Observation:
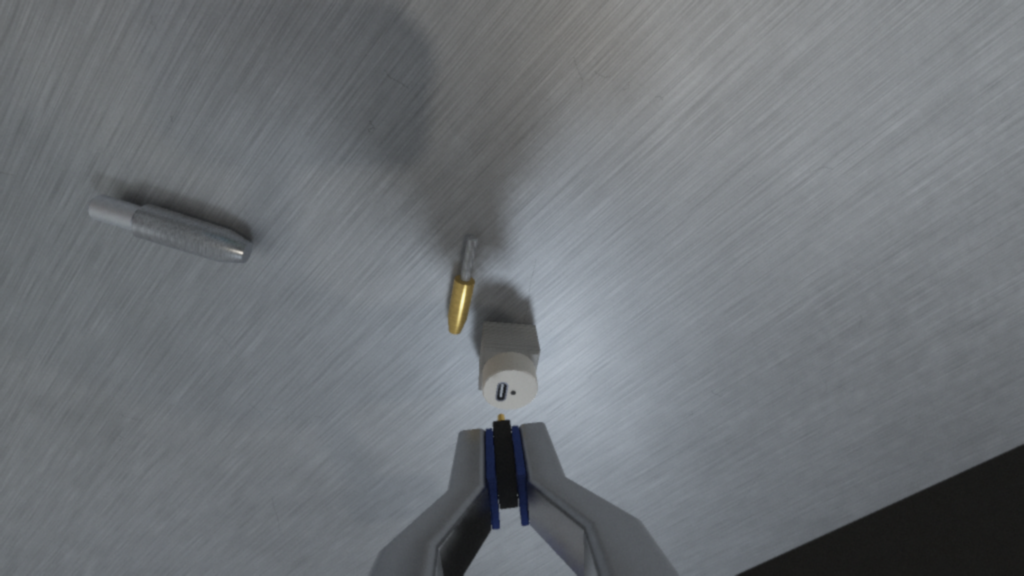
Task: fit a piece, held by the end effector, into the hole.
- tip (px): [501, 423]
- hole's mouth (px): [501, 391]
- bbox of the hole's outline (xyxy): [496, 383, 506, 400]
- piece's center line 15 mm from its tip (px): [504, 454]
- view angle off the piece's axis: 37.0 deg
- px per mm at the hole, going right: 2.7
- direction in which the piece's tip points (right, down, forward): [-0.08, -0.32, 0.95]
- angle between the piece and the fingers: 0.0 deg
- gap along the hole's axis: 0.0150 m
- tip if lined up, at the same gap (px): [503, 423]
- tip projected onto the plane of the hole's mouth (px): [499, 391]

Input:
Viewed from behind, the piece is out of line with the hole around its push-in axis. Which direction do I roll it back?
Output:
Clockwise

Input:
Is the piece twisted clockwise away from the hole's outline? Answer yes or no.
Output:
No

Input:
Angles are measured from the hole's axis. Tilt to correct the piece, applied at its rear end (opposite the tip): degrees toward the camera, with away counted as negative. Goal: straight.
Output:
-11.8°

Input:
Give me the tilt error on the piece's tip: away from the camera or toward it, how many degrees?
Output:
Away from the camera, 11.8°

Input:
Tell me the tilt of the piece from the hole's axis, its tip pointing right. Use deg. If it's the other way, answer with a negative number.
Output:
-1.5
